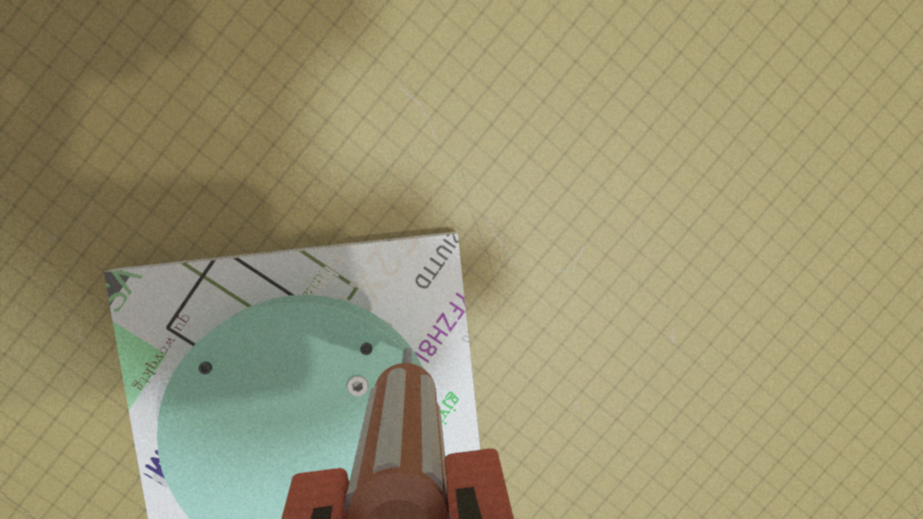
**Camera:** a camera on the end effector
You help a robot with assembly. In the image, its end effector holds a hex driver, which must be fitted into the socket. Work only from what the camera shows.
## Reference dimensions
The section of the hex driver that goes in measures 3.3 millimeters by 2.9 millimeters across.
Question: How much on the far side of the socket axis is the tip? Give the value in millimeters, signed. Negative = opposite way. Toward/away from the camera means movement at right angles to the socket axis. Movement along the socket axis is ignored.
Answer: -15.6
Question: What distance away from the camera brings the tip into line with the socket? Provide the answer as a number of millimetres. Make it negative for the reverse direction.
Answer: 15.6
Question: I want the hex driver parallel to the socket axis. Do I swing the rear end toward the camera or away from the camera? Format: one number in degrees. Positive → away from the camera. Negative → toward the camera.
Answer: 0
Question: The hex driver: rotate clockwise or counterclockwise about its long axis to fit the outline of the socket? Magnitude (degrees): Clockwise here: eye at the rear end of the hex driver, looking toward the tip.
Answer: 0 degrees
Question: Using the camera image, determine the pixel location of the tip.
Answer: (407,352)
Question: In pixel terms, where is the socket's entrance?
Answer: (357,386)
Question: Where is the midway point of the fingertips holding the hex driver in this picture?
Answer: (399,490)
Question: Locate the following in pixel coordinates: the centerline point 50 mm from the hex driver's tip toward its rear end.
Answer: (404,407)
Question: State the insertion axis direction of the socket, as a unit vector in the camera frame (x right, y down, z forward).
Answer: [-0.07, -0.12, 0.99]
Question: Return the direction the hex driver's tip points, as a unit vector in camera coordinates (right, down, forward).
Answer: [-0.07, -0.12, 0.99]
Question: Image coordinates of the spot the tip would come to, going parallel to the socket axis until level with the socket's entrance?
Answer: (407,349)
